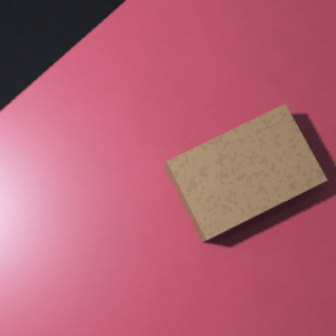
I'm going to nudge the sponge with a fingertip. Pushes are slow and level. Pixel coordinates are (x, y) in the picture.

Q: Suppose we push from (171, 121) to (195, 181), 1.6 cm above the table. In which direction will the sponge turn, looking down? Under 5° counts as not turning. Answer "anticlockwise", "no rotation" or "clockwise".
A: anticlockwise
